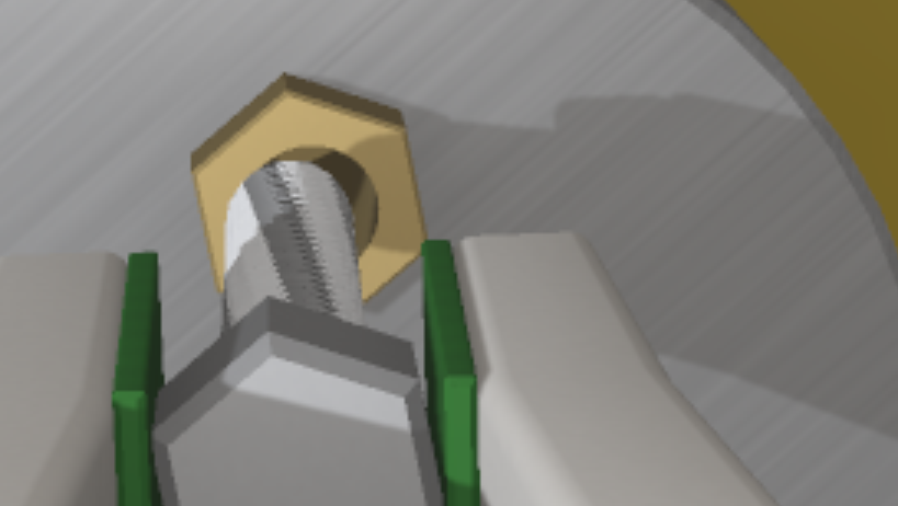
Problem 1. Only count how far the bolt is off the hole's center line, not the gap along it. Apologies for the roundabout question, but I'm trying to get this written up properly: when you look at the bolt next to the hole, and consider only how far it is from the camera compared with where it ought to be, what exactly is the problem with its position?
It's too close to the camera

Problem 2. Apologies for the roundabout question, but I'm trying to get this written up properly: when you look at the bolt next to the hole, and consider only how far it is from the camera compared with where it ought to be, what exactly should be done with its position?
Move it farther from the camera

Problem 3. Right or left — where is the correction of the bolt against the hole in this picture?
Right

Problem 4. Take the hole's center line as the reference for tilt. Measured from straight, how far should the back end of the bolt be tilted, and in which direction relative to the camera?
2°, away from the camera
